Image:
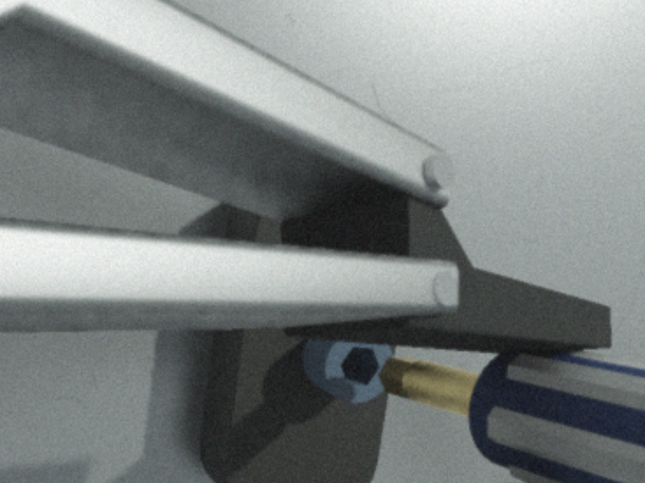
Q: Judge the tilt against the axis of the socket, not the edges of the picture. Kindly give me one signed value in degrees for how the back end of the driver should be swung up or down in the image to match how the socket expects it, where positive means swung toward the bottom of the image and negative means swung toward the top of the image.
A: +4.5°

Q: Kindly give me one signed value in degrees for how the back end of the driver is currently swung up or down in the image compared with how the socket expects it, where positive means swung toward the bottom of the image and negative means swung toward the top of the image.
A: -4.5°

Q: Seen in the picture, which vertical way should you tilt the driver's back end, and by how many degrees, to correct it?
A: Down, 4.5°

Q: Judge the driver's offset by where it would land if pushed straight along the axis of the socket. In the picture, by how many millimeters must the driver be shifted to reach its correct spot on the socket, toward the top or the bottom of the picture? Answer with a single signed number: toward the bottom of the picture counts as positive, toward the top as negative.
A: +1.4 mm

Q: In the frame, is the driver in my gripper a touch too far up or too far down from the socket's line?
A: up

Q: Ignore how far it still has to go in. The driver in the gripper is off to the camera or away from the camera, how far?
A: Away from the camera, 2.8 mm.

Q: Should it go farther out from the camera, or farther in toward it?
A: Farther in toward the camera, 2.8 mm.

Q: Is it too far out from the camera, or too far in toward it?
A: Too far out from the camera, 2.8 mm.
